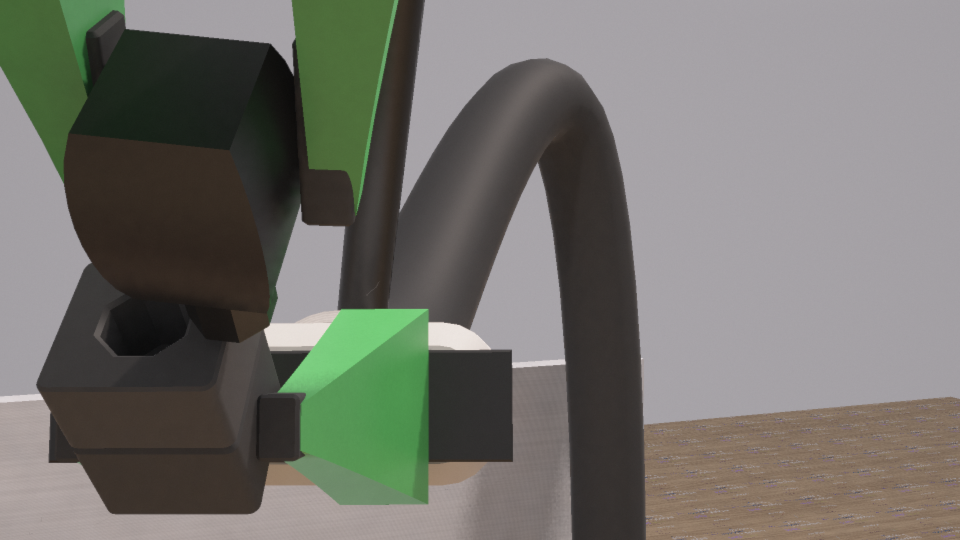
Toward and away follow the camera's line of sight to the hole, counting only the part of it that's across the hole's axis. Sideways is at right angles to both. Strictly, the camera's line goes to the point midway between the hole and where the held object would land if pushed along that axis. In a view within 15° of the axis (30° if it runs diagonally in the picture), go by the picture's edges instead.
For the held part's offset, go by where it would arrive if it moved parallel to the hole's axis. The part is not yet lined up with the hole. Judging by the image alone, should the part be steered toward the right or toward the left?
Toward the left

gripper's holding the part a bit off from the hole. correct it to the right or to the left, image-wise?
to the left

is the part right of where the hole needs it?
yes

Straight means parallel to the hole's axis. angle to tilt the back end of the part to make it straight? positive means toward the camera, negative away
-7°

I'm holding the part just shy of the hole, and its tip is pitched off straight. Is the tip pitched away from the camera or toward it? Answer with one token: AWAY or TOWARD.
AWAY

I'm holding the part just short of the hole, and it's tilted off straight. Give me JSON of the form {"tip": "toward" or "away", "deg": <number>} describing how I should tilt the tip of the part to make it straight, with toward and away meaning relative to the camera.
{"tip": "toward", "deg": 7}
